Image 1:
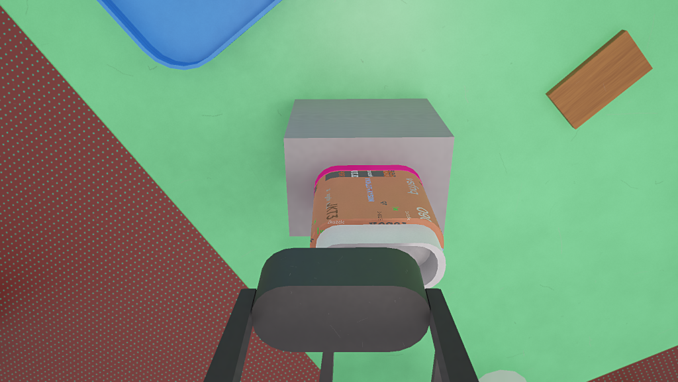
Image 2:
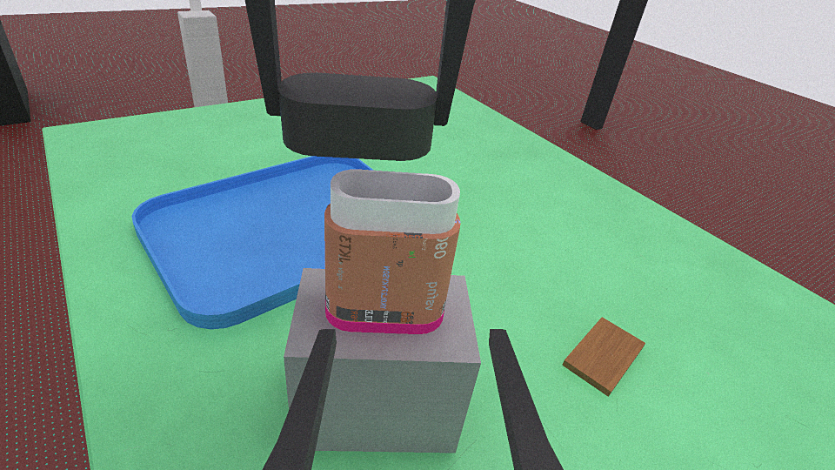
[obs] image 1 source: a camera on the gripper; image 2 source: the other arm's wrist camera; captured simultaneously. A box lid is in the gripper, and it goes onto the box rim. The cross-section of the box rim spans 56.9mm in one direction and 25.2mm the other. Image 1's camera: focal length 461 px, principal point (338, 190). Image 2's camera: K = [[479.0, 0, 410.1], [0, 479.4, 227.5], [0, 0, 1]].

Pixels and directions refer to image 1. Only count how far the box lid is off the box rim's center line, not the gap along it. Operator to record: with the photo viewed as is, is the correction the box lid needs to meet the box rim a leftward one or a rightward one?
Rightward

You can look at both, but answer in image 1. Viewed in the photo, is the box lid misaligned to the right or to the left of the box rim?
Left

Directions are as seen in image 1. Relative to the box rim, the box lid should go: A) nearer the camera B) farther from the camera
B

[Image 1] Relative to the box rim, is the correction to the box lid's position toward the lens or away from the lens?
Away from the lens

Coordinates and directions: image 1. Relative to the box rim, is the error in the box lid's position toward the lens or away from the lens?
Toward the lens

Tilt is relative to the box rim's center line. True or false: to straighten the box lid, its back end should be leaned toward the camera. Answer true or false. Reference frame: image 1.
true

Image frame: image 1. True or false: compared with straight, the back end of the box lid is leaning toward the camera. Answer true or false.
false

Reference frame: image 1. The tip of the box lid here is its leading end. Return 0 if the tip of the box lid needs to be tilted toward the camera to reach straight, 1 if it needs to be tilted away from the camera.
1
